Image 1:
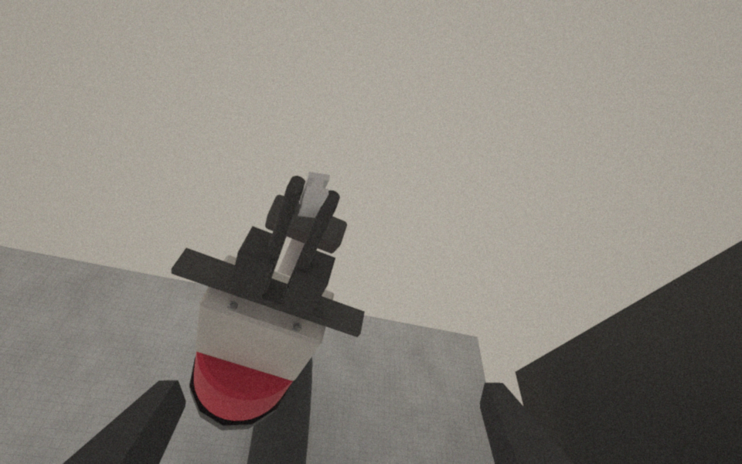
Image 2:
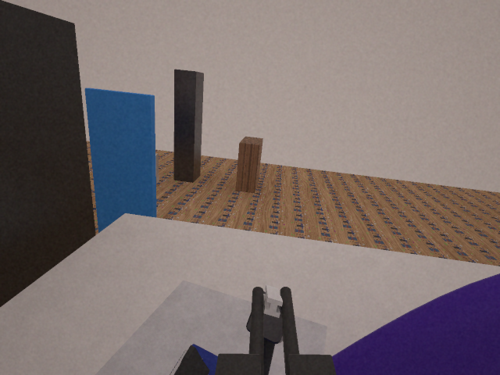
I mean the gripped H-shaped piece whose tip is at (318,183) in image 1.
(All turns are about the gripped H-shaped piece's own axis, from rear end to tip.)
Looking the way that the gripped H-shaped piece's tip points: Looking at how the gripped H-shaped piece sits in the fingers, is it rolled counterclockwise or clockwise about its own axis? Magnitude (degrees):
16 deg clockwise
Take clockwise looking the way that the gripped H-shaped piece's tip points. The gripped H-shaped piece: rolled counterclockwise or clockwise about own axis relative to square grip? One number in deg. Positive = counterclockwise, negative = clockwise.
-16
